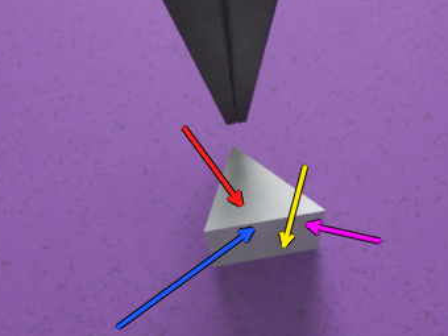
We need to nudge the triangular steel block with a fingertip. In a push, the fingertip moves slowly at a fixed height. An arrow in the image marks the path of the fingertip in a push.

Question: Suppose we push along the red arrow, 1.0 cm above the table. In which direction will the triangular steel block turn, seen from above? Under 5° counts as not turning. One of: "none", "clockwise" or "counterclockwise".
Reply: clockwise
